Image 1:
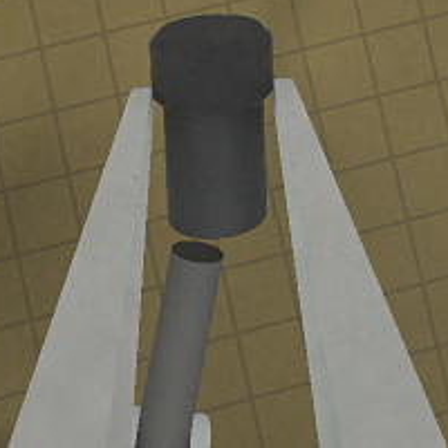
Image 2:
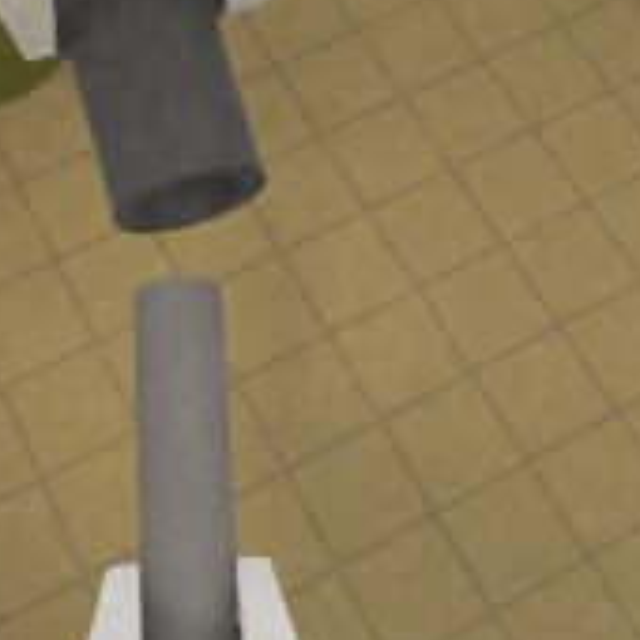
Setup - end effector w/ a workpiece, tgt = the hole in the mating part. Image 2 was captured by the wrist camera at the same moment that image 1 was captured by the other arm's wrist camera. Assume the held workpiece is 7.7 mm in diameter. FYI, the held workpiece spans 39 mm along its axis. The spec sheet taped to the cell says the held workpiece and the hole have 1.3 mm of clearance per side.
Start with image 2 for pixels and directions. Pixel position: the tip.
(178, 294)
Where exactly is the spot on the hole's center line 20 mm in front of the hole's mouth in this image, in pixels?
(254, 419)
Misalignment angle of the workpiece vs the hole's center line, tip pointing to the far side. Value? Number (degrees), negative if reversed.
+9.4
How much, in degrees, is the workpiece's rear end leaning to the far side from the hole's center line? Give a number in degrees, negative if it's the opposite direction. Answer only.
-9.4
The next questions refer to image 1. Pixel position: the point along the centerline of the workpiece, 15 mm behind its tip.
(177, 357)
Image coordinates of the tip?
(197, 251)
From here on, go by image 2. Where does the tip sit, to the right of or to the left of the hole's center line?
Left
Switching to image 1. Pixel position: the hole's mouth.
(217, 212)
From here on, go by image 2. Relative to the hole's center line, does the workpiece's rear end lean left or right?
Left
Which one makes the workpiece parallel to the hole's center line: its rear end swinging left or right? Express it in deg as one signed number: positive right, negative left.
+12.2
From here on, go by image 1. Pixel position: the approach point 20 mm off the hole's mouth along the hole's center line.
(222, 346)
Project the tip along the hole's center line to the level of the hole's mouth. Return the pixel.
(195, 204)
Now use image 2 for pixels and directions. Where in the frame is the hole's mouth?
(190, 200)
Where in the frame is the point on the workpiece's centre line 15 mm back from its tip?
(184, 461)
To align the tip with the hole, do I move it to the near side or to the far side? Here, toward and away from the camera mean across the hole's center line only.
Near side
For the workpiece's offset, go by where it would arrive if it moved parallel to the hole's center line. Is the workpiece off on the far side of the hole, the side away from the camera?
Yes
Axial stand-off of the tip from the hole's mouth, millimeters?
7.1 mm
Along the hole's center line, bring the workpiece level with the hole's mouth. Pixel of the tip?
(157, 220)
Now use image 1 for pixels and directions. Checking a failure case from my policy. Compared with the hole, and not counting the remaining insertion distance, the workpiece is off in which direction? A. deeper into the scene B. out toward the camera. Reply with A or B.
A
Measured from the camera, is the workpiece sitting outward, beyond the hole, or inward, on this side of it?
Outward
